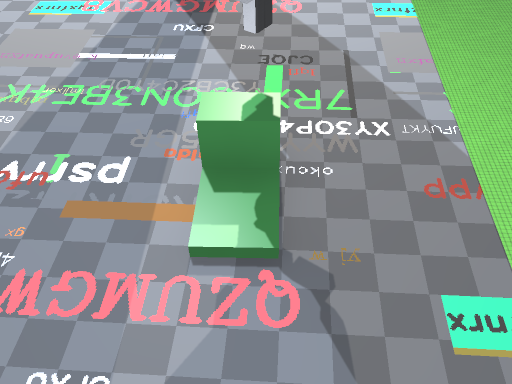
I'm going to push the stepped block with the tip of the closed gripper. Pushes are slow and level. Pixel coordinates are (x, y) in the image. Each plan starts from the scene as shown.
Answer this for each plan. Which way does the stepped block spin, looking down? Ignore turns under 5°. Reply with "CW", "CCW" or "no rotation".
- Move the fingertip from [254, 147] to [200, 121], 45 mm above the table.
CW
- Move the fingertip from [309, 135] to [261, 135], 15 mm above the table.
CCW
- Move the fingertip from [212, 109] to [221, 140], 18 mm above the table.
CCW
